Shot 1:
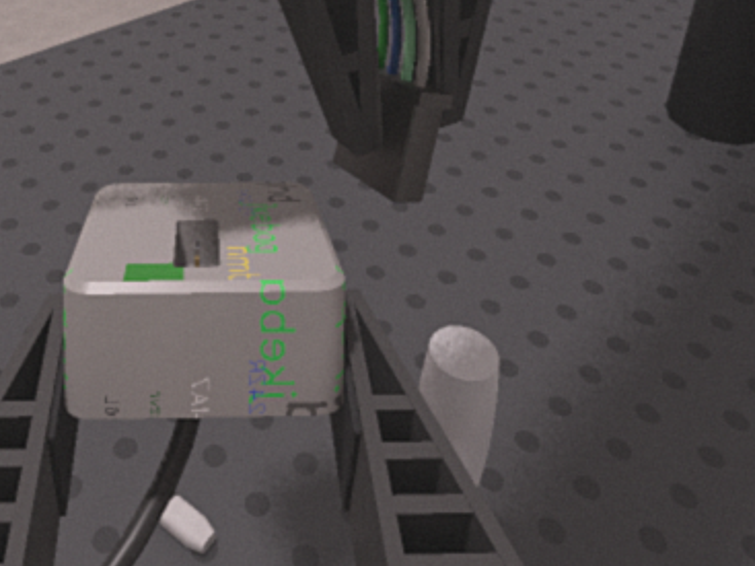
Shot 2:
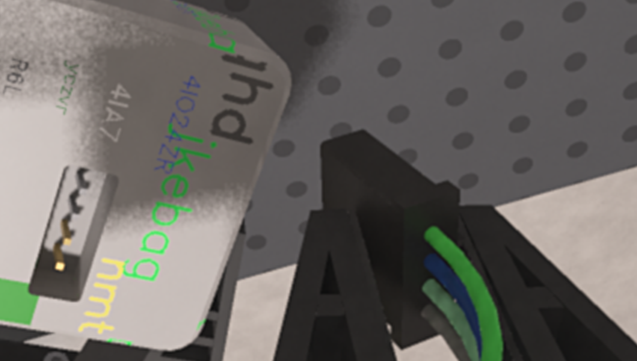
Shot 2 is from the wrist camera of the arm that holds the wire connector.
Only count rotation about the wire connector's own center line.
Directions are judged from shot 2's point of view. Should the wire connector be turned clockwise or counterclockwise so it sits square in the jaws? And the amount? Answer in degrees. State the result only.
4.9 degrees clockwise
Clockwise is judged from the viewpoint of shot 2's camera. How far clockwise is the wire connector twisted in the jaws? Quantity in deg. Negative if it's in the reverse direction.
-4.9
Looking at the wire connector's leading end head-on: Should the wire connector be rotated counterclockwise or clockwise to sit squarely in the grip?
counterclockwise
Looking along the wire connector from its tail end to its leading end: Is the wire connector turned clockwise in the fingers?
no
